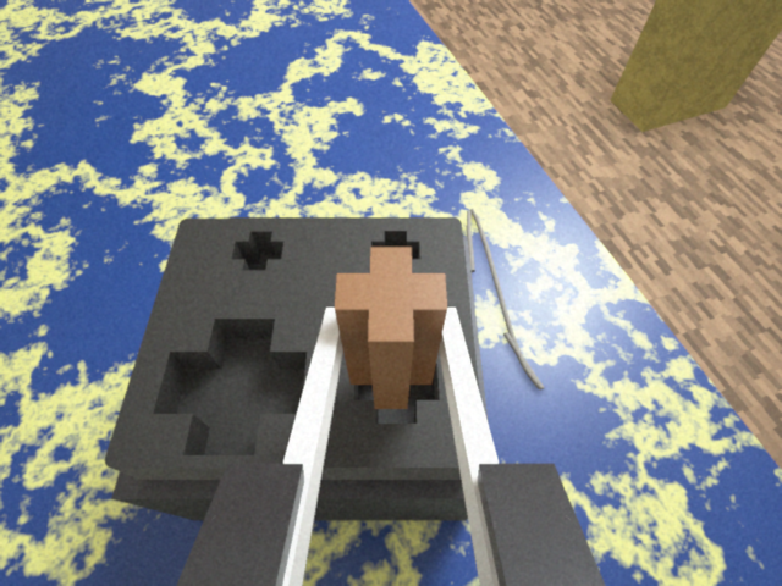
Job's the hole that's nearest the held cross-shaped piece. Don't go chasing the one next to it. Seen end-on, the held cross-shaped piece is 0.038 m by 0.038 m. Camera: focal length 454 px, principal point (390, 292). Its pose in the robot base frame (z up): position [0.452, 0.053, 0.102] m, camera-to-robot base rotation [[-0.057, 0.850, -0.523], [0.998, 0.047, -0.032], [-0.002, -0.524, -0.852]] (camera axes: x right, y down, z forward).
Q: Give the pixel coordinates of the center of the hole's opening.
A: (396, 381)
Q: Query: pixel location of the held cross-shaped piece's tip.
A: (391, 369)
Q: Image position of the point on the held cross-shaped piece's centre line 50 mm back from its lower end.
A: (391, 320)
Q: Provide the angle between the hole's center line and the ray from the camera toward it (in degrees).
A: 21 degrees
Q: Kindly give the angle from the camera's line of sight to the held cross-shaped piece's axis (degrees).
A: 22 degrees
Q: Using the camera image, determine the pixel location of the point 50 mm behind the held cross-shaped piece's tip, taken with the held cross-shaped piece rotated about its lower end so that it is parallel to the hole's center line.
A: (390, 320)
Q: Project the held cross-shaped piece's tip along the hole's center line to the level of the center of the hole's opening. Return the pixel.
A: (391, 383)
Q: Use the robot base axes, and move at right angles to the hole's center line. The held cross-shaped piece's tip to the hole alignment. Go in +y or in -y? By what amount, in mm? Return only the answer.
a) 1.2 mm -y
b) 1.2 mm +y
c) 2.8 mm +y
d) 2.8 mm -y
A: c
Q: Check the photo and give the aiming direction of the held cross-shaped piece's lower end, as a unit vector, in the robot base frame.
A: [0.00, 0.00, -1.00]
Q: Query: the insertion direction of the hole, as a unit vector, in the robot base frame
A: [0.00, 0.00, -1.00]
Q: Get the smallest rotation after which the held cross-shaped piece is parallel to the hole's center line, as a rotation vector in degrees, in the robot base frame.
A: [0, 0, 0]
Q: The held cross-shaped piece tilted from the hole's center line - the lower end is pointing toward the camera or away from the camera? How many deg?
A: 0 degrees
